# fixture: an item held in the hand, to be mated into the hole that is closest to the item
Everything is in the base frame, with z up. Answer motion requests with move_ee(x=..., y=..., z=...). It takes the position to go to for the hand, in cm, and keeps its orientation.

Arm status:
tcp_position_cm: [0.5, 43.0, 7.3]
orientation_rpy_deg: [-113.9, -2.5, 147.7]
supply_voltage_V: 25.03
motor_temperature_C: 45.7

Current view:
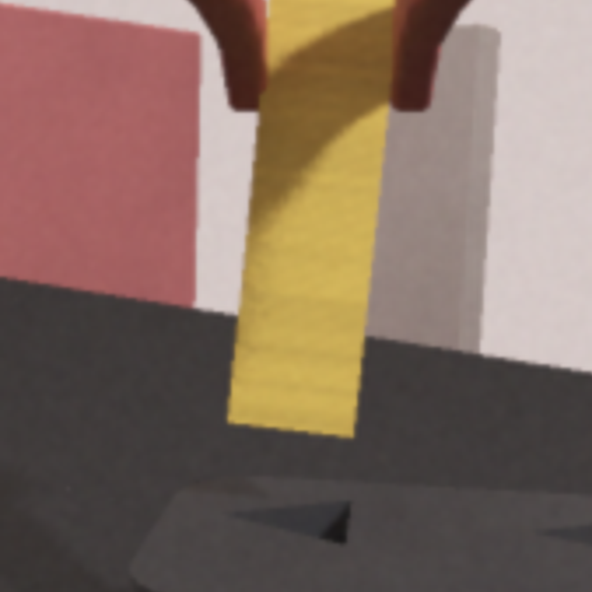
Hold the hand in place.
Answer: move_ee(x=0.5, y=43.0, z=7.3)
